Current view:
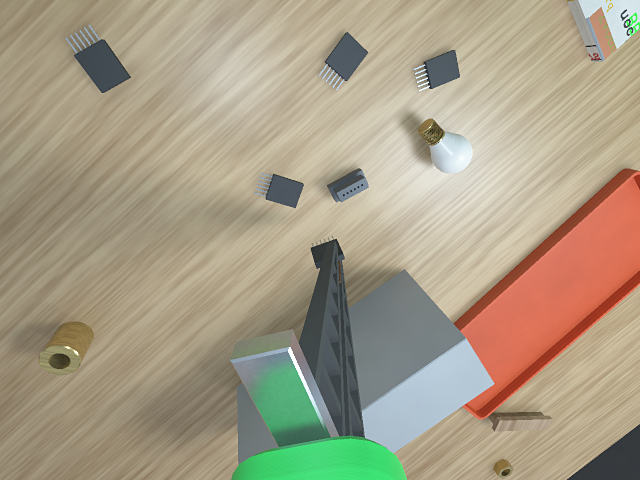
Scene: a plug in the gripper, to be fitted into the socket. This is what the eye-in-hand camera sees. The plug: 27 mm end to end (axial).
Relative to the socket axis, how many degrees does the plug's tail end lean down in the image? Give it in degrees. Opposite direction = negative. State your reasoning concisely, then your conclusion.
Tip at (322, 239)
10 mm back along its center line: (324, 247)
If it were straight, that would be at (325, 246)
The difference has a component of 0.5 px down in the image
At about 1.58 px/mm, that's 0.5 / 1.58 = 0.3 mm
Its tail end leans asin(0.3 / 10) = 2° that way, so its tip points up in the image
Answer: 2

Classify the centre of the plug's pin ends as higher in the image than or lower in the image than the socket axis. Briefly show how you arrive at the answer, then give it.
Tip at (322, 239), socket at (353, 190)
Gap along the axis ≈ 10.6 mm
Pushed straight in, it lands at (318, 233)
Its miss has a component of 40.5 px down in the image
Scale that way ≈ 1.53 px/mm
Offset = 40.5 / 1.53 = 26.5 mm
Answer: lower

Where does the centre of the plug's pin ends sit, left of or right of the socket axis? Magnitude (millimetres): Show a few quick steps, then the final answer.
Tip at (322, 239), socket at (353, 190)
Gap along the axis ≈ 10.6 mm
Pushed straight in, it lands at (318, 233)
Its miss has a component of 34.2 px left
Scale that way ≈ 1.57 px/mm
Offset = 34.2 / 1.57 = 21.8 mm
Answer: left, 21.8 mm
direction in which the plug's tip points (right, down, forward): [-0.17, -0.40, 0.90]
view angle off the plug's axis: 27°
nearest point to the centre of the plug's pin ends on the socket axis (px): (358, 195)
